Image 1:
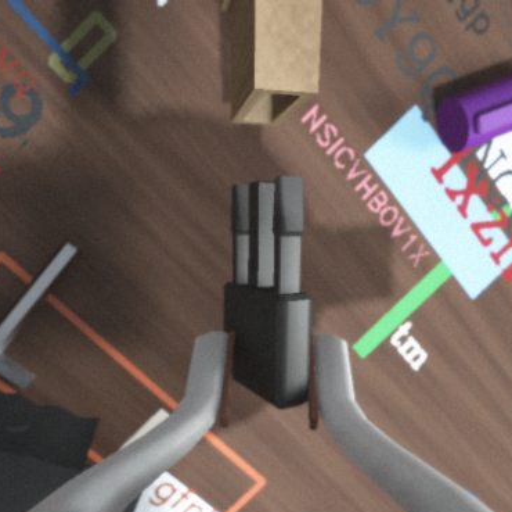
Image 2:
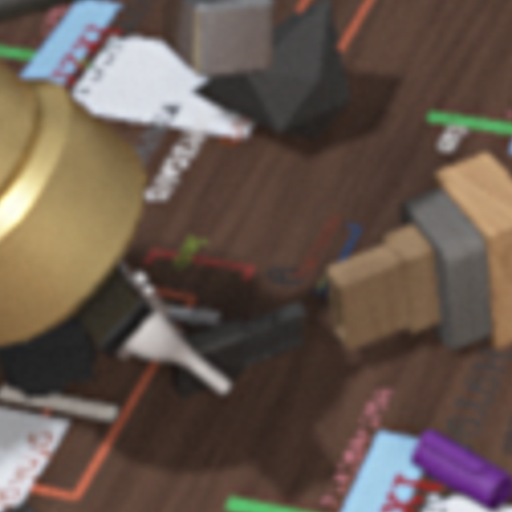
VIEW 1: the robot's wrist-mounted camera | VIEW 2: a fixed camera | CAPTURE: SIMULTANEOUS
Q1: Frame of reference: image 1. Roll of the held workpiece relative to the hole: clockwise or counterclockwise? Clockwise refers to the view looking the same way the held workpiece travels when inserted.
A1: clockwise

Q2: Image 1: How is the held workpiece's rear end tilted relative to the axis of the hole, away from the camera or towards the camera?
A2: towards

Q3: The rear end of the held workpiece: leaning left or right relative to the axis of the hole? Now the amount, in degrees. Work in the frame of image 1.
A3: 0.4 deg right

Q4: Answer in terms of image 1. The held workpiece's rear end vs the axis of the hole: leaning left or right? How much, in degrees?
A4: 0.4 deg right

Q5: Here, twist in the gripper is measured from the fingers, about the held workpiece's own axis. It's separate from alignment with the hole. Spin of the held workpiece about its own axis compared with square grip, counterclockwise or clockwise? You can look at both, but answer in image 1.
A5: clockwise
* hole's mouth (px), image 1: [268, 109]
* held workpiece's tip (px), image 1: [264, 181]
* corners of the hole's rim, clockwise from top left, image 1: [264, 92], [301, 95], [271, 122], [242, 121]
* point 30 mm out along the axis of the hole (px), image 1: [265, 263]
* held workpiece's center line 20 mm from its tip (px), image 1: [263, 279]
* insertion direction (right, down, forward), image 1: [0.01, -0.97, -0.25]
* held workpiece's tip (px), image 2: [300, 323]
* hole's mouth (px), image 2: [337, 309]
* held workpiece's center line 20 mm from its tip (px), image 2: [245, 345]
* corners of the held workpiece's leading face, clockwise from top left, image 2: [298, 301], [305, 313], [302, 345], [295, 333]
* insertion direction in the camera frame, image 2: [0.87, -0.37, 0.34]
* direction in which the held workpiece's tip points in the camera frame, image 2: [0.87, -0.35, 0.36]
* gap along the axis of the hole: 13.4 mm
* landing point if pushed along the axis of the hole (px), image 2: [337, 309]
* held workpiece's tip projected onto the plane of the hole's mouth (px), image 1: [265, 110]
